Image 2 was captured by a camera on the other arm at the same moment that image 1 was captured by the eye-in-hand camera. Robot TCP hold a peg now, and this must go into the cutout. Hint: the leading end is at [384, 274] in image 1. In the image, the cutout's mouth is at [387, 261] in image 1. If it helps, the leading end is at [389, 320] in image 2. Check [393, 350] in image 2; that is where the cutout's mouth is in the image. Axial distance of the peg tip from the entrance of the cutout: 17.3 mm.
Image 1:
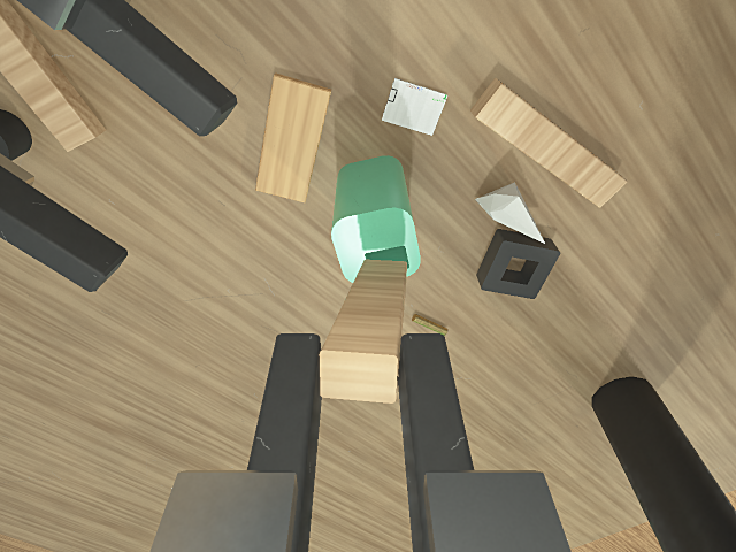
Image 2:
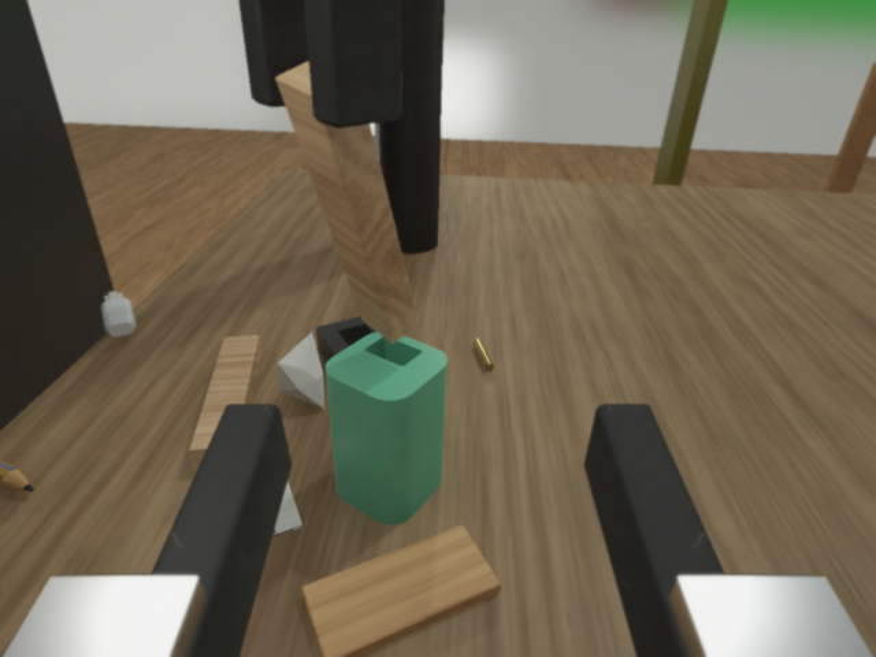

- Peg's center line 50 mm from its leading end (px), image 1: [375, 309]
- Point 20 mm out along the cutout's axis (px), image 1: [389, 283]
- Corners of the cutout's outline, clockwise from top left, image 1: [364, 253], [405, 245], [409, 268], [370, 276]
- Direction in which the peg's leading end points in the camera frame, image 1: [0.12, -0.27, 0.95]
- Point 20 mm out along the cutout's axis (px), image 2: [392, 310]
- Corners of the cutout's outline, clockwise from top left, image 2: [363, 349], [384, 335], [423, 351], [402, 367]
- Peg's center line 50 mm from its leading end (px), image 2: [361, 226]
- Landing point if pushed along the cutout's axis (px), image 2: [390, 355]
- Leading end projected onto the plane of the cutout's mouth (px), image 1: [383, 255]
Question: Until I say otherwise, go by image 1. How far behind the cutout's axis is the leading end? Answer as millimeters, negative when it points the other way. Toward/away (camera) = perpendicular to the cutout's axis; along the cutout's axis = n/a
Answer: -3.5
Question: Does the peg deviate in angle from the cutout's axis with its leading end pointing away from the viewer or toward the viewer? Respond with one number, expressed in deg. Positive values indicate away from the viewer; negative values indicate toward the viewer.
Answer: +20
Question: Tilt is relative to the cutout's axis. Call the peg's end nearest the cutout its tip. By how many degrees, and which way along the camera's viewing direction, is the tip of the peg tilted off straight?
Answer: 20° away from the camera
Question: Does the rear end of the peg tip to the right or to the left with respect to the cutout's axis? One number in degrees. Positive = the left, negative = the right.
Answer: +5
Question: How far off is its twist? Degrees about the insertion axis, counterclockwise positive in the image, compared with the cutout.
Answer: -13
